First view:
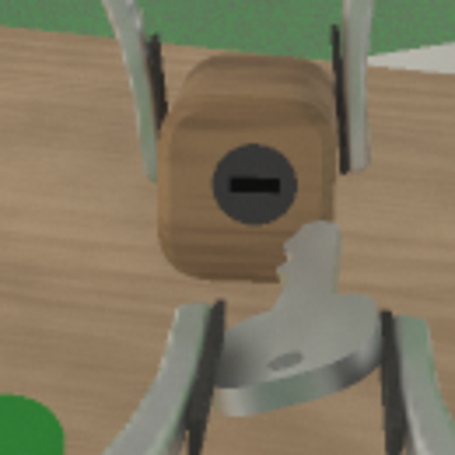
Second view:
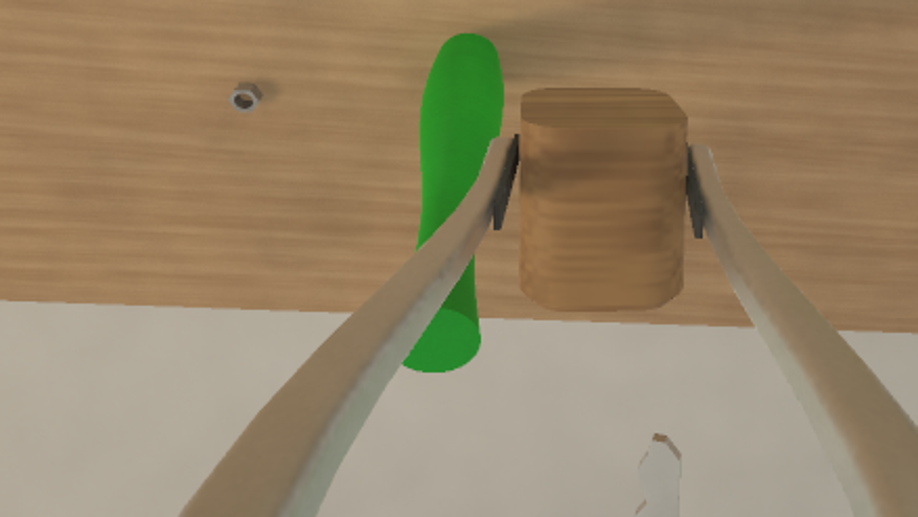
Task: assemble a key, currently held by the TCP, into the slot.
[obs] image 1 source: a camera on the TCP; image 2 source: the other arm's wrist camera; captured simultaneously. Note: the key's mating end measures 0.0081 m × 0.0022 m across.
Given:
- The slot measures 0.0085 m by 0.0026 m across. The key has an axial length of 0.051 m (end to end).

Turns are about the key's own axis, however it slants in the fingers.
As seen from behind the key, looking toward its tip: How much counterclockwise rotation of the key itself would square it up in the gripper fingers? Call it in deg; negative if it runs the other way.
-20
